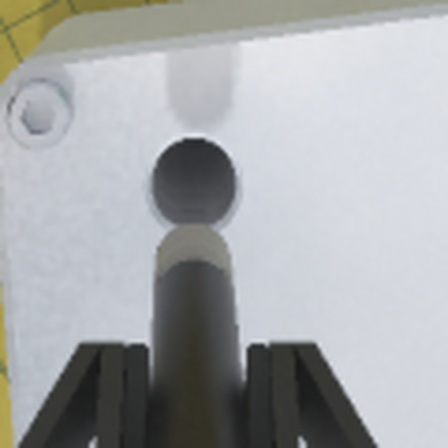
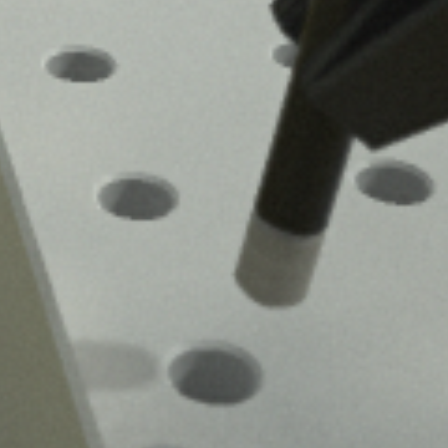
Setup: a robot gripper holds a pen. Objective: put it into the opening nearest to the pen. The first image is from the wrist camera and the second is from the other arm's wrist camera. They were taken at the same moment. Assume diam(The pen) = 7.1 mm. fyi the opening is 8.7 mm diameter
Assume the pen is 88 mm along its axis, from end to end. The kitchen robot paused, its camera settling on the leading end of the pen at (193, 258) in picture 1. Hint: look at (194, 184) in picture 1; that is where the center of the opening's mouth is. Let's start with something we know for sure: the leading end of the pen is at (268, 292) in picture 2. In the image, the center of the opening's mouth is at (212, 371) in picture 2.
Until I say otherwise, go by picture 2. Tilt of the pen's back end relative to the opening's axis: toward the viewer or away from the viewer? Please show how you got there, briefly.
If it were straight, the pen would be seen about 55° from end-on
It's seen about 58° from end-on
Its back end leans 58 - 55 = 3° away from the viewer, so its leading end points toward the viewer
Answer: away
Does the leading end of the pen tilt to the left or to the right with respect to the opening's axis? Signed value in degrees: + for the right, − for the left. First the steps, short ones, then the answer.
Leading end at (268, 292)
20 mm back along its center line: (321, 109)
If it were straight, that would be at (292, 108)
The difference has a component of 29.5 px to the right
At about 11.14 px/mm, that's 29.5 / 11.14 = 2.6 mm
Its back end leans asin(2.6 / 20) = 7° that way, so its leading end points to the left
Answer: -7
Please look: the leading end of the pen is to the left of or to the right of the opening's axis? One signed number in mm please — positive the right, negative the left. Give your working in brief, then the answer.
Leading end at (268, 292), opening at (212, 371)
Gap along the axis ≈ 9.3 mm
Pushed straight in, it lands at (257, 371)
Its miss has a component of 44.8 px to the right
Scale that way ≈ 10.43 px/mm
Offset = 44.8 / 10.43 = 4.3 mm
Answer: 4.3
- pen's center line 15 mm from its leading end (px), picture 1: (195, 338)
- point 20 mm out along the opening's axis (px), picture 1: (194, 237)
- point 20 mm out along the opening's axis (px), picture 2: (233, 194)
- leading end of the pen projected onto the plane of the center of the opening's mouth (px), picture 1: (193, 232)
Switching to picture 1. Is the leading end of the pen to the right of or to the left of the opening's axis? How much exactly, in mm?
0.1 mm left
